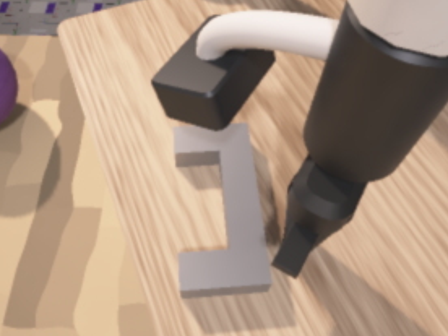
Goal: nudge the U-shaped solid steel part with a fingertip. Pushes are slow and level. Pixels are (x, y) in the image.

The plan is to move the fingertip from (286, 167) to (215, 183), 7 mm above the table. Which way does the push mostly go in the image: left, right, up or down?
left

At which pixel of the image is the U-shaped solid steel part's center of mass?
(226, 202)

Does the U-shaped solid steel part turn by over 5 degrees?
Yes.
